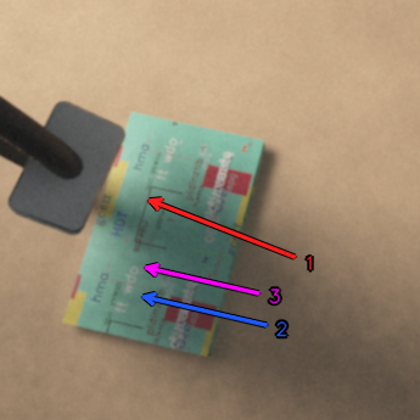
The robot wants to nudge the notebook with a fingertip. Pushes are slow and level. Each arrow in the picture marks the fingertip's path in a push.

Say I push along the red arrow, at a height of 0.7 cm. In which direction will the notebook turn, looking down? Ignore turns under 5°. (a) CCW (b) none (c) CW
a
